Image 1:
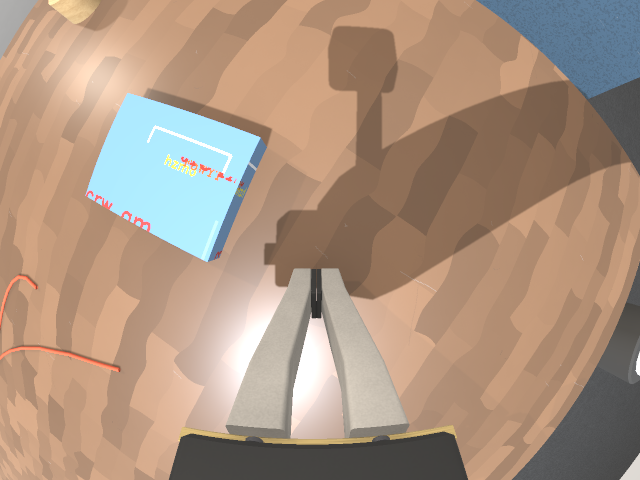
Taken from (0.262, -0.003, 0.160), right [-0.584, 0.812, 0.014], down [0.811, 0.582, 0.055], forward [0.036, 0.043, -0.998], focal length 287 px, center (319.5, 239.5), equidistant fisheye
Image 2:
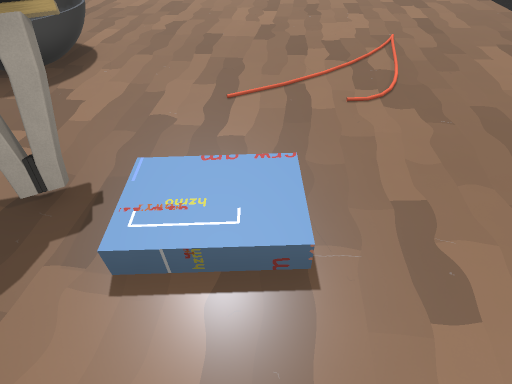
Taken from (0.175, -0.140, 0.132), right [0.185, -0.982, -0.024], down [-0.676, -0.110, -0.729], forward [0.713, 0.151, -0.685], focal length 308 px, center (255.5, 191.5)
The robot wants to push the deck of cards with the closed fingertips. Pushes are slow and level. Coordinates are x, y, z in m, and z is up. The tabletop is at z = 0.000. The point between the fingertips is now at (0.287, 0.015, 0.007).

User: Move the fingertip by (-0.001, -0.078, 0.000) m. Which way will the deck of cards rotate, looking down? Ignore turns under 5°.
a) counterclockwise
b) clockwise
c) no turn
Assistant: c
